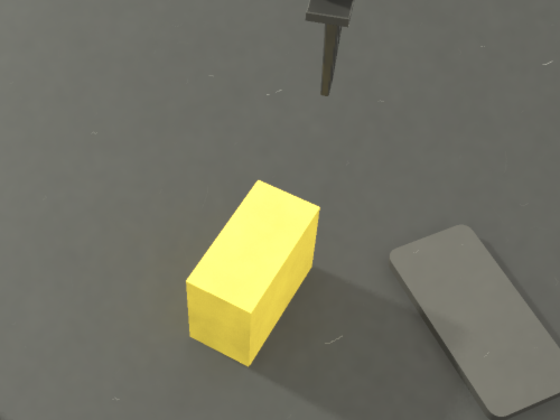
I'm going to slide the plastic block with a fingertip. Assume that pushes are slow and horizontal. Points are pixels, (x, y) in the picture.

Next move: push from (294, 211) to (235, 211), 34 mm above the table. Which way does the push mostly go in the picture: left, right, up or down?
left

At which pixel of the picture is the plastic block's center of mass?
(253, 273)

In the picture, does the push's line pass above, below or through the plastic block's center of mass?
Above it

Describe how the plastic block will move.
It slides, and turns counterclockwise by about 25° (seen from above).
